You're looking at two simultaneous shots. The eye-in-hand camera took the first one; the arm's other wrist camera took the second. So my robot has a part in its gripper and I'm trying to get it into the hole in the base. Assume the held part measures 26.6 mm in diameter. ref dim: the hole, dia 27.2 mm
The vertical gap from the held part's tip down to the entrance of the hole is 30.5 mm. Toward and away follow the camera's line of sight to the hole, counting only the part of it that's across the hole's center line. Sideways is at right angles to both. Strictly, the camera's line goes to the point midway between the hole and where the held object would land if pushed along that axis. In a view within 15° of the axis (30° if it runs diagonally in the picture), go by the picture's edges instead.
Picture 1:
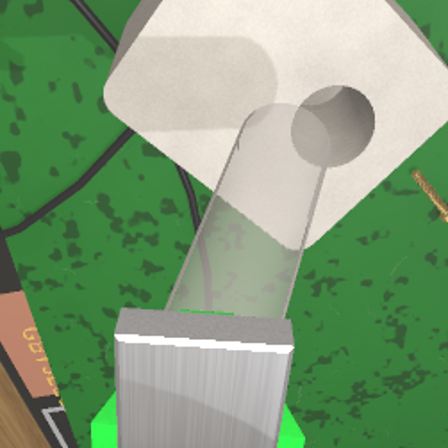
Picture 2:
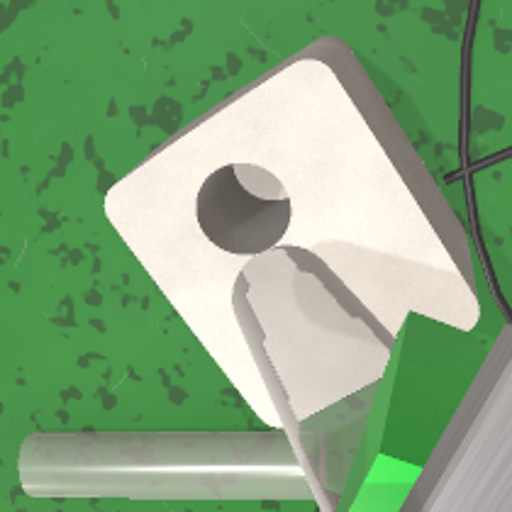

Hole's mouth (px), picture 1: (332, 128)
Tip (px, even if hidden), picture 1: (284, 144)
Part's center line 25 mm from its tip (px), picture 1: (265, 200)
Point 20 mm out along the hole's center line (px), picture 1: (341, 155)
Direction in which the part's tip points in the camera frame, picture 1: [0.27, -0.79, 0.54]
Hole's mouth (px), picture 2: (242, 209)
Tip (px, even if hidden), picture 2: (283, 295)
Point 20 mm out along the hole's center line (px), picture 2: (229, 232)
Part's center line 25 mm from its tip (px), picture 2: (303, 326)
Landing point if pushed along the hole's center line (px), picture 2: (297, 254)
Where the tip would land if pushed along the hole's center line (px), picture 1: (277, 103)

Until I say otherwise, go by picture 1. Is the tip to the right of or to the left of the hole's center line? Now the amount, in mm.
14.9 mm left

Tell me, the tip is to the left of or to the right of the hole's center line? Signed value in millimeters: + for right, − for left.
-14.9

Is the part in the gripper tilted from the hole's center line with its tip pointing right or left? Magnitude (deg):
18° right

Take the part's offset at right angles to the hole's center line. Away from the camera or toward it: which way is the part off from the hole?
toward

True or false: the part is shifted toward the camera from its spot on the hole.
True

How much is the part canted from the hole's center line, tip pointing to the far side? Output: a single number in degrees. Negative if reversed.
-6

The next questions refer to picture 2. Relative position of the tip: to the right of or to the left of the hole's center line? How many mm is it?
19.5 mm right
